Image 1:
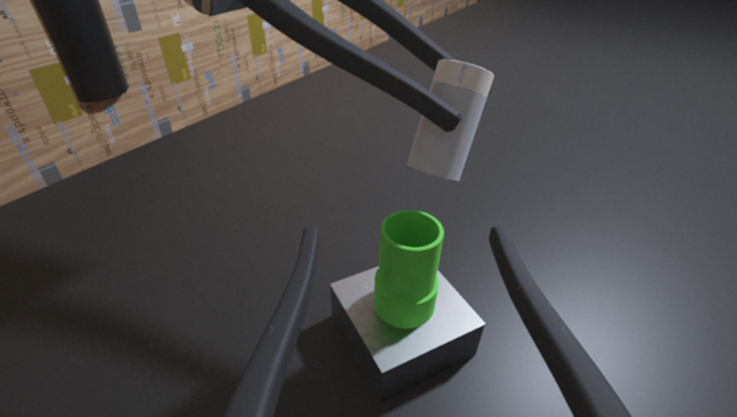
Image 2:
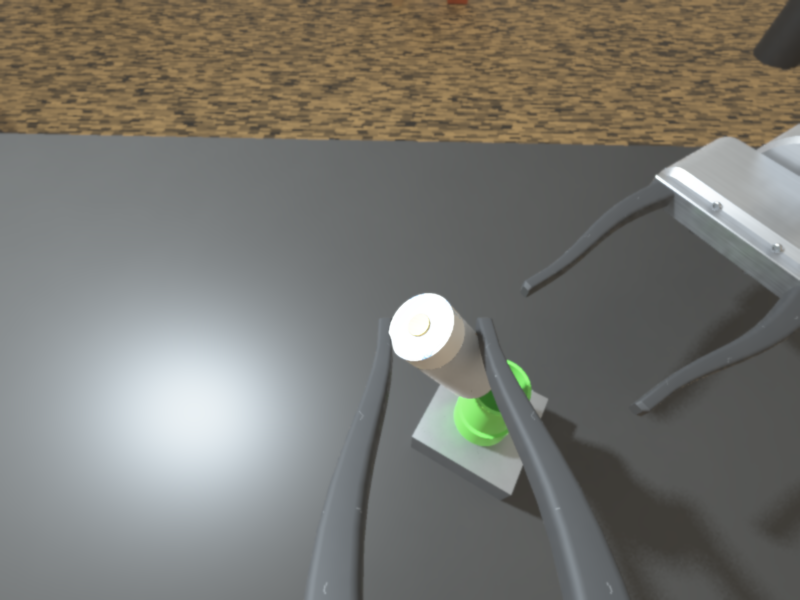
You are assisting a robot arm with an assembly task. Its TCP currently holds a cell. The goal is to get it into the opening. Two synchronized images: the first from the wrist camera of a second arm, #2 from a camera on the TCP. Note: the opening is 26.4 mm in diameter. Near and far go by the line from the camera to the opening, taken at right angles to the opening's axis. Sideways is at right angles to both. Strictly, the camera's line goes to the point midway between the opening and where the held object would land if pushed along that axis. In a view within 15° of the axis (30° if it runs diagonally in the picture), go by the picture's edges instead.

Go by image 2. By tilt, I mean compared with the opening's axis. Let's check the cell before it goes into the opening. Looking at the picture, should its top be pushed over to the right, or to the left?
Right
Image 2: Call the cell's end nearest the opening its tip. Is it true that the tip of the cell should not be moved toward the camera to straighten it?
No
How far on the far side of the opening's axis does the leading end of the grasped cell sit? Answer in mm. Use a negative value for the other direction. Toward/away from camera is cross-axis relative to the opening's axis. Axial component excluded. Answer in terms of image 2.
-9.7
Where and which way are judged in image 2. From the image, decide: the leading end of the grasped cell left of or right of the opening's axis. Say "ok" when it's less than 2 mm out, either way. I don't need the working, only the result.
left
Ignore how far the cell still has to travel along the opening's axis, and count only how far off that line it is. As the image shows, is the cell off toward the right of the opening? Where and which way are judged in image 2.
No
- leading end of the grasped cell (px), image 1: (432,173)
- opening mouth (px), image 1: (412,228)
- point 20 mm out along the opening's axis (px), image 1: (415,194)
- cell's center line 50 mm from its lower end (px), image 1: (466,68)
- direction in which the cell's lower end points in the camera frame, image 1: [-0.28, 0.94, 0.18]
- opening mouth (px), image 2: (501,386)
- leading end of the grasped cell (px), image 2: (471,370)
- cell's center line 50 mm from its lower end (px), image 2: (419,325)
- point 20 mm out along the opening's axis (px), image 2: (510,370)
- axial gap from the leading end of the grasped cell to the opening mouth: 21.7 mm
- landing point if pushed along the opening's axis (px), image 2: (464,387)
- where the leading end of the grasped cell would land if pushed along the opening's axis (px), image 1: (427,209)
